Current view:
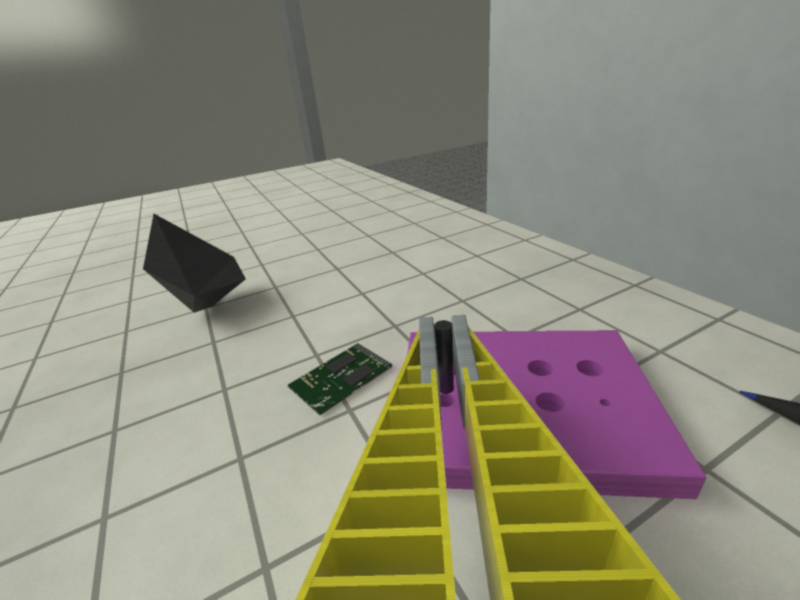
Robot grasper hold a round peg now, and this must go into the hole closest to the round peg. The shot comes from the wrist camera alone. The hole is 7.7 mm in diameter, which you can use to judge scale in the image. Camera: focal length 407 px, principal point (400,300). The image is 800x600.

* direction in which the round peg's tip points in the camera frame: [0.09, 0.86, 0.50]
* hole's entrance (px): (444,400)
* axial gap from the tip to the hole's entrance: 7.4 mm
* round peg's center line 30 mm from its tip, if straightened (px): (443,325)
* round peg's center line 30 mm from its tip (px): (443,325)
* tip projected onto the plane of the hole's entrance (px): (446,401)
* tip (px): (445,388)

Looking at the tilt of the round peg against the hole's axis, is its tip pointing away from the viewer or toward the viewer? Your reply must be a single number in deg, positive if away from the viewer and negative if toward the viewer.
0

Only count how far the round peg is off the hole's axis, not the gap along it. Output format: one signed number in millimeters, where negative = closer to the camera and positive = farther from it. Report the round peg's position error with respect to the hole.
-0.9
